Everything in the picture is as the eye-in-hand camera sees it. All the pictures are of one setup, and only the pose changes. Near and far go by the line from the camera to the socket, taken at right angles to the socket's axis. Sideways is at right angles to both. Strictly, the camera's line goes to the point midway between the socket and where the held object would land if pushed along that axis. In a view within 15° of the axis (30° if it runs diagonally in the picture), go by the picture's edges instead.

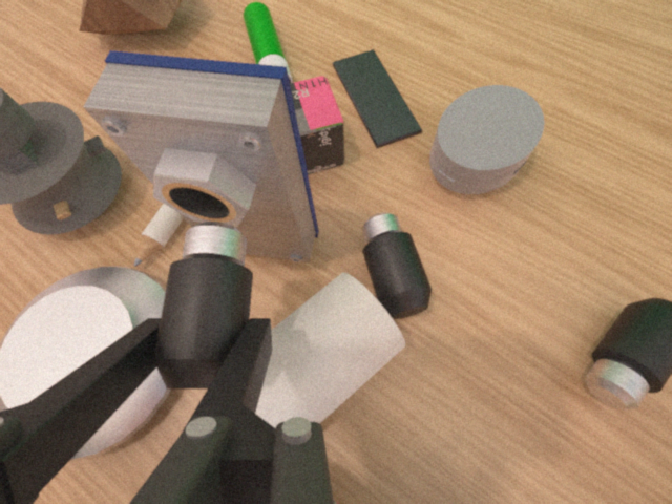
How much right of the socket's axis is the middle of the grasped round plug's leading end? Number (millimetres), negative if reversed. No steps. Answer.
7.6
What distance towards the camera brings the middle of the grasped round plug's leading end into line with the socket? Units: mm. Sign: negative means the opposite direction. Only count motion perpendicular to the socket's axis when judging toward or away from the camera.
0.5
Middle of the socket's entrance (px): (200, 204)
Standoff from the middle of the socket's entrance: 6.3 mm

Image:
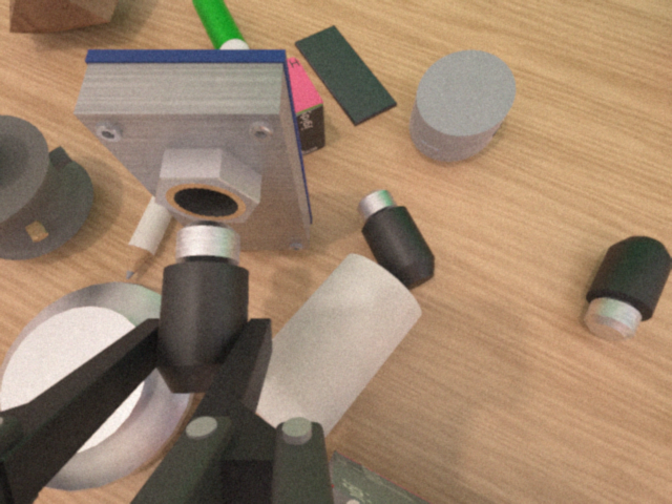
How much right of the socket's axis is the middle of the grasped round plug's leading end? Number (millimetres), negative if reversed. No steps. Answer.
1.7
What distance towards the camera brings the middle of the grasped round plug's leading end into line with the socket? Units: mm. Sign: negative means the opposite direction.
3.8
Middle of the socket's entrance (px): (206, 203)
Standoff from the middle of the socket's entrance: 6.2 mm

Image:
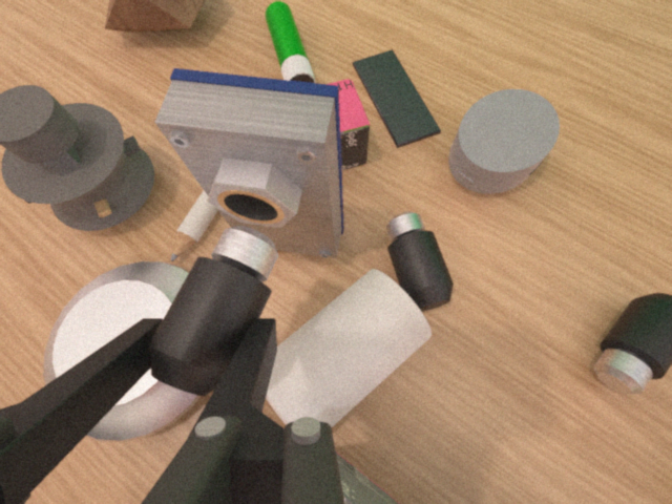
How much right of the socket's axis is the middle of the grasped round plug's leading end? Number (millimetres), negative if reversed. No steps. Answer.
3.7
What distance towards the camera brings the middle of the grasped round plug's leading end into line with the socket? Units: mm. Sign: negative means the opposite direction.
-7.9
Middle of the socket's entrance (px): (251, 208)
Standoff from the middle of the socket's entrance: 12.5 mm

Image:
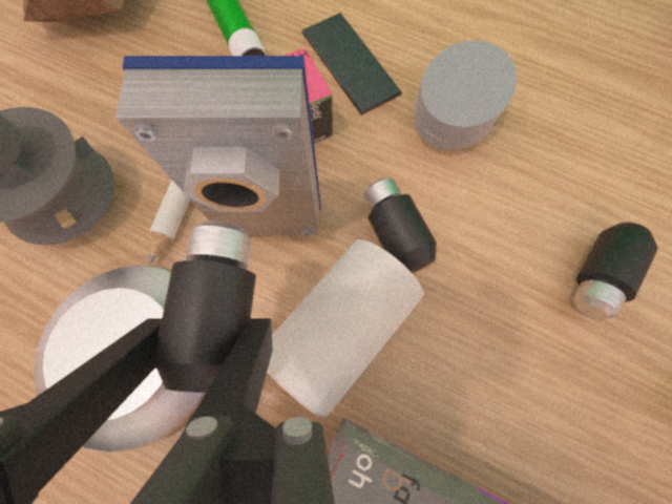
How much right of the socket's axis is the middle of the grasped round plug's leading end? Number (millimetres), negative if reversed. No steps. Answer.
-1.4
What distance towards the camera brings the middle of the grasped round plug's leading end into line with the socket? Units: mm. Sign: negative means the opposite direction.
-4.4
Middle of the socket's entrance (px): (230, 195)
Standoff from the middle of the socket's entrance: 13.6 mm

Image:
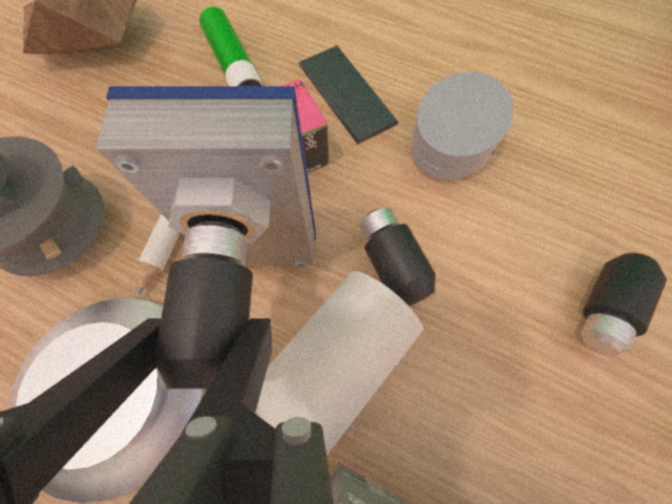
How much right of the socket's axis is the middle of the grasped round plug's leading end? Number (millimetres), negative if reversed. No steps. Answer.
0.0
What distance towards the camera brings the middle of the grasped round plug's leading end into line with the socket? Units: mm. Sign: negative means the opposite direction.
0.0
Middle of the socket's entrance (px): (218, 227)
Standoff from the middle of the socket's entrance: 0.9 mm

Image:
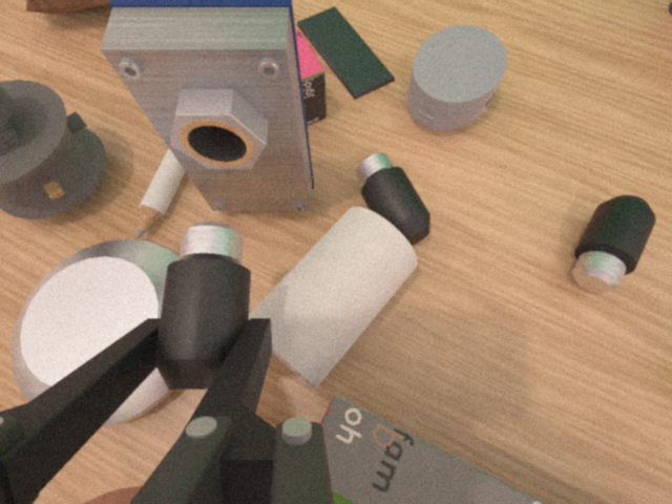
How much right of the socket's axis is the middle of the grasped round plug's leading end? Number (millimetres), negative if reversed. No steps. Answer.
2.4
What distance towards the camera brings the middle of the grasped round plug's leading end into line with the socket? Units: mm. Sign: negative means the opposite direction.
5.3
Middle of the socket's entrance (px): (217, 144)
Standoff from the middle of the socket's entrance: 28.2 mm

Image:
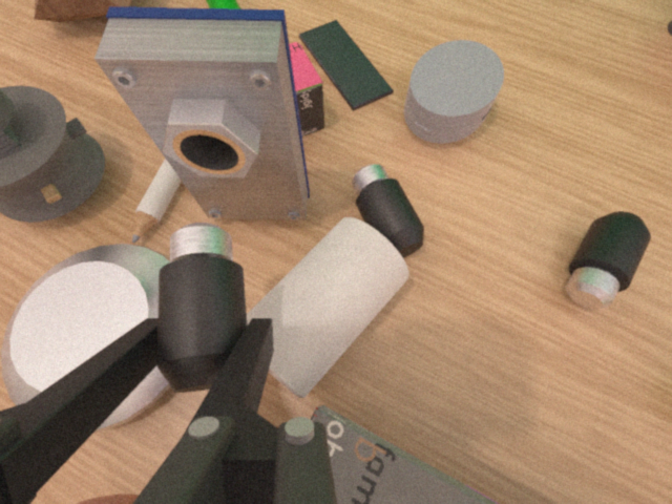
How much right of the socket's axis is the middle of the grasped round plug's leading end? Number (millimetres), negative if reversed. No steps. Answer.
1.8
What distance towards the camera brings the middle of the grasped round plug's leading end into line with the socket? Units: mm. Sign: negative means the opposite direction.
5.0
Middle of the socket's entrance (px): (209, 153)
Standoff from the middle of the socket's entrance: 26.4 mm

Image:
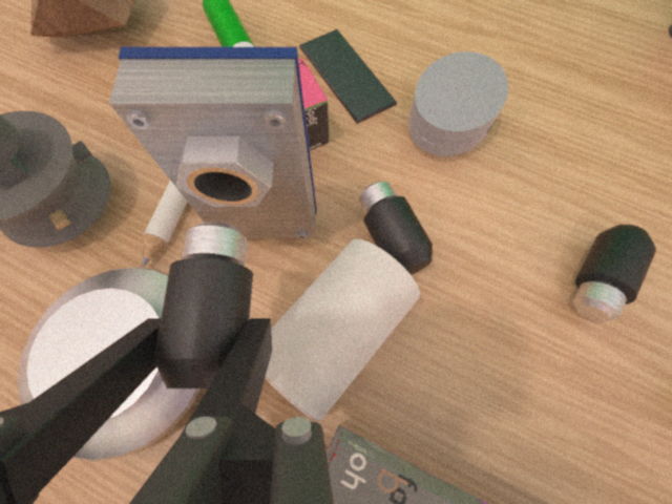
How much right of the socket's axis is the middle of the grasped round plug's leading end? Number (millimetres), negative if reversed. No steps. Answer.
0.0
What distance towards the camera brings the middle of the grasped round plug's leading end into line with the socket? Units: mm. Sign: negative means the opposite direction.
-0.2
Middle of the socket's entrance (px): (223, 187)
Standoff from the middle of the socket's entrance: 15.8 mm
